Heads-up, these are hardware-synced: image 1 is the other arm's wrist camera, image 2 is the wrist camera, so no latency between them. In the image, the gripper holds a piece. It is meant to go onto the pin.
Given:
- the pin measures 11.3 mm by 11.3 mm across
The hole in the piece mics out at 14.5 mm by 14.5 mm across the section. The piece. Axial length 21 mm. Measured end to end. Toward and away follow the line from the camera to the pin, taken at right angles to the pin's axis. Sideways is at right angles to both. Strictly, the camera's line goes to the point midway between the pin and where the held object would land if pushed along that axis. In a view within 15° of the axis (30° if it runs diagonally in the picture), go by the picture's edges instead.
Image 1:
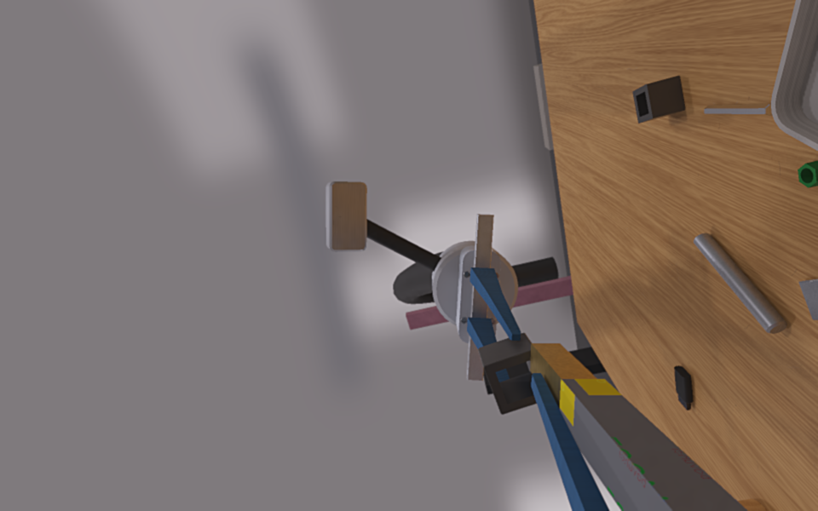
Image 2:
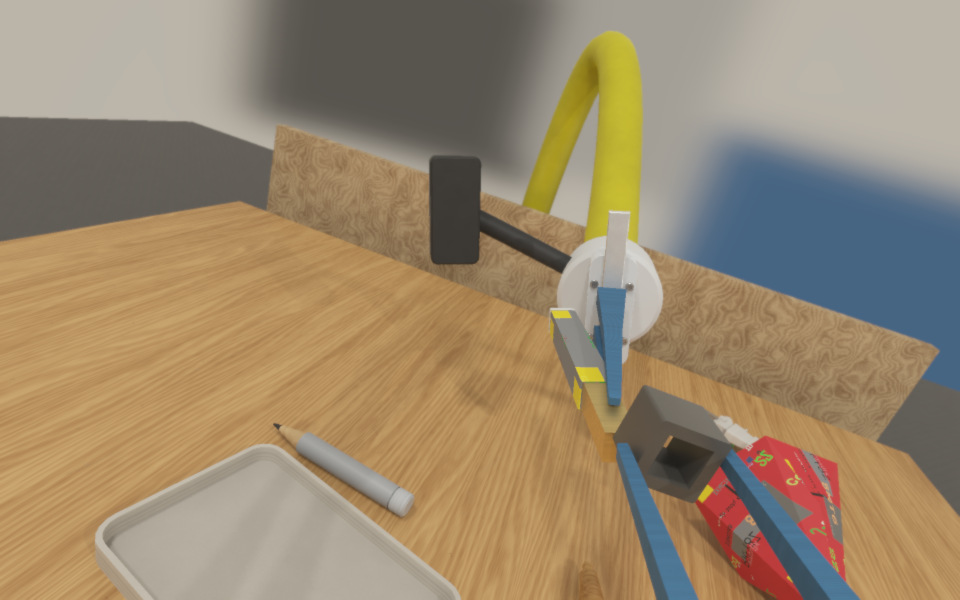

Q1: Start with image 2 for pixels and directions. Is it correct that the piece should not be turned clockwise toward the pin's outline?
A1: Yes

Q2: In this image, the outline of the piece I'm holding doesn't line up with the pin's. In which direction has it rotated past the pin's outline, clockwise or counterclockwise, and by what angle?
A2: Clockwise, 21°.

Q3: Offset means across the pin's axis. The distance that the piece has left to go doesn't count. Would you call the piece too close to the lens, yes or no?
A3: Yes

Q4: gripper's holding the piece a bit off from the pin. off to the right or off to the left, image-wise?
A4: to the right

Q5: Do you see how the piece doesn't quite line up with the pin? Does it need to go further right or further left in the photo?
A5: It needs to go further left.

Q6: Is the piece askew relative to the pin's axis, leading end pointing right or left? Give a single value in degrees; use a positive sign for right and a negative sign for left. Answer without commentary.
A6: 2

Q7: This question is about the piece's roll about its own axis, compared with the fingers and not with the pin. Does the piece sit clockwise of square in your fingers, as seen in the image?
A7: Yes

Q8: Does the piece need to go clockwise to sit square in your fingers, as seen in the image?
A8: No

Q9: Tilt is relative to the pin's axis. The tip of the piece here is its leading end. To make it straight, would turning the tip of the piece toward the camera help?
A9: No
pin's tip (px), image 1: (544, 356)
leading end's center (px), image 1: (518, 382)
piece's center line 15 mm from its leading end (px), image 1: (511, 367)
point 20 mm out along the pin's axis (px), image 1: (530, 340)
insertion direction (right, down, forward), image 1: [0.00, 0.13, -0.99]
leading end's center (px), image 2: (657, 423)
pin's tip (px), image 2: (620, 447)
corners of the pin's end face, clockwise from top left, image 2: (605, 432), (639, 433), (635, 462), (601, 462)
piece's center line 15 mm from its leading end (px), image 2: (673, 451)
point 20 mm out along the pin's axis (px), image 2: (638, 486)
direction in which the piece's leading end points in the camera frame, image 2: [0.01, -0.34, 0.94]
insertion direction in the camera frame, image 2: [0.00, -0.30, 0.95]
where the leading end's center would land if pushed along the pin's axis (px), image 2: (656, 422)
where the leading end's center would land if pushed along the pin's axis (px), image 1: (519, 383)

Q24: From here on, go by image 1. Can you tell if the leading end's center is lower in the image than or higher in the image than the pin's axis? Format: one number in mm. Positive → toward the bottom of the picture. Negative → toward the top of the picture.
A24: 11.0

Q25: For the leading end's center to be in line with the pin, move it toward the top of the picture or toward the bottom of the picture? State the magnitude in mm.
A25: 11.0 mm up
